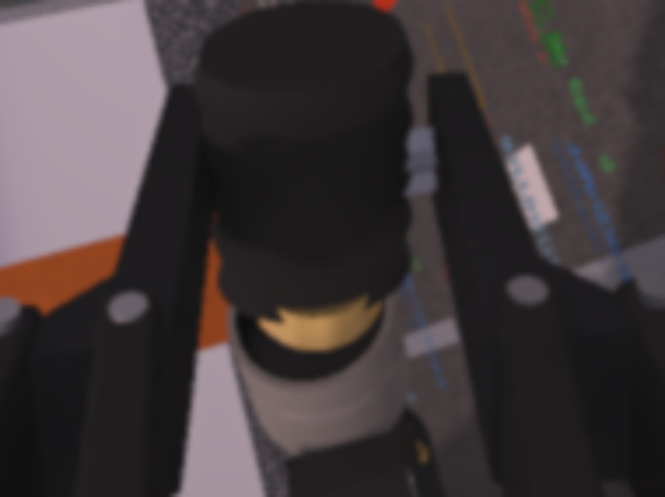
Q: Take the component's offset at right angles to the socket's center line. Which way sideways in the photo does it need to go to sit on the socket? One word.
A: left

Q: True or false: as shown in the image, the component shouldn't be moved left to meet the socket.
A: False

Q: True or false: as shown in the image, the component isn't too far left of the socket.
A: True

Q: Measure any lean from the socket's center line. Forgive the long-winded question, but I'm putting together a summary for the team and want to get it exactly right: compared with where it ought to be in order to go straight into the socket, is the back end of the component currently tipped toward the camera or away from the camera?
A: Toward

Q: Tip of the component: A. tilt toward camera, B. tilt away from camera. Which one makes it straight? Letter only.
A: A

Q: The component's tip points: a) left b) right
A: a

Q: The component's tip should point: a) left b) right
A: b

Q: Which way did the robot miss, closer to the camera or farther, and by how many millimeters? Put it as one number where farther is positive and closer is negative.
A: -6.7 mm

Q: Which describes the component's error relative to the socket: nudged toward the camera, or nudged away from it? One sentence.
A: It's nudged toward the camera.
